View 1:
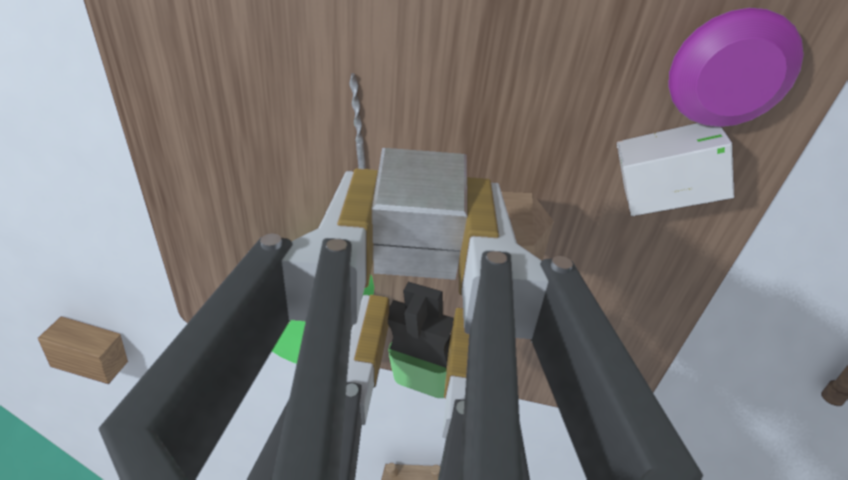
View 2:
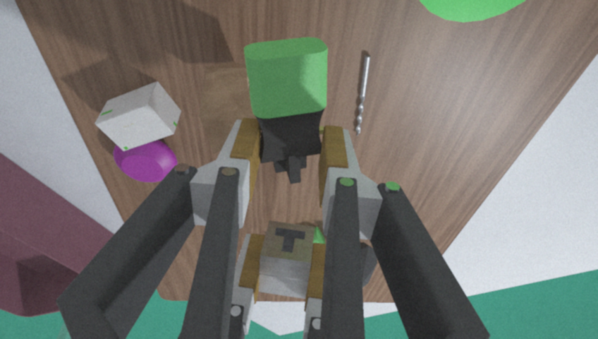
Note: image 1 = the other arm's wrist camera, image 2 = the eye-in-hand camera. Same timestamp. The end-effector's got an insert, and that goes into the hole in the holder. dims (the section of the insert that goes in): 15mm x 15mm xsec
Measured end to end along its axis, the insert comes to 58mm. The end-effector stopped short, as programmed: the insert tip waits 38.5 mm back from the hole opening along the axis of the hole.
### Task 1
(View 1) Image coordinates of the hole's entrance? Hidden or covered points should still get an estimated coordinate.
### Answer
(417, 245)
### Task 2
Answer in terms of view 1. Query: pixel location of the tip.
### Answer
(417, 299)
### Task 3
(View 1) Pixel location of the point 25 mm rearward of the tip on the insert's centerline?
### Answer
(421, 335)
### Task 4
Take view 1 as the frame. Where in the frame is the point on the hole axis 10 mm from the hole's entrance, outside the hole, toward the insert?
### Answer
(415, 263)
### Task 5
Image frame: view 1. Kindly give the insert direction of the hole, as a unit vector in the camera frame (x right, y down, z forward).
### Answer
[0.05, -0.65, -0.76]
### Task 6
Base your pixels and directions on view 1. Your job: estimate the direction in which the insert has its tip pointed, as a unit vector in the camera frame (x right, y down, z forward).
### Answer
[-0.06, -0.70, -0.71]
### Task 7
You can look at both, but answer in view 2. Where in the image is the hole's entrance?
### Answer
(288, 240)
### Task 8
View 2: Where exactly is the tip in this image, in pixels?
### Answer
(292, 173)
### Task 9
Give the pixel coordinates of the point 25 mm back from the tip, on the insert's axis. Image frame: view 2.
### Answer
(289, 126)
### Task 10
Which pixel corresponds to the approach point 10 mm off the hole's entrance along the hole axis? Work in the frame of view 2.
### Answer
(290, 226)
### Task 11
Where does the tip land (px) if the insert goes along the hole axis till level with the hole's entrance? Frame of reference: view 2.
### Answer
(286, 233)
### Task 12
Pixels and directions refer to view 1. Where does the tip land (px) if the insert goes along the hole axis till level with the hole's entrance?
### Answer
(423, 234)
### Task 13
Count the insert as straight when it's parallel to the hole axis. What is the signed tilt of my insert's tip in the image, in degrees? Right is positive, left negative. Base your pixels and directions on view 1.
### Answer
-7°
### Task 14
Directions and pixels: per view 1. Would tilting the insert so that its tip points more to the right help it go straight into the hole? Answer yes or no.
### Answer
yes
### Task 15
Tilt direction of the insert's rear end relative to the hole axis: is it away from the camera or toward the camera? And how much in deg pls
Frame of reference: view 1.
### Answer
4° toward
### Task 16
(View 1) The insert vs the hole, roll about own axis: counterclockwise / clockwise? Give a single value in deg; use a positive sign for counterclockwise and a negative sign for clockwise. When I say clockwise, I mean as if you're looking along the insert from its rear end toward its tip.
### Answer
19
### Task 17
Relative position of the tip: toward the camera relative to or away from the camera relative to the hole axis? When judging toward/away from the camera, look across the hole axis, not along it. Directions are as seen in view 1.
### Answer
away
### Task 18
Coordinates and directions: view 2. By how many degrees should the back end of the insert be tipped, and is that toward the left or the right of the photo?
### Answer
7°, toward the right.
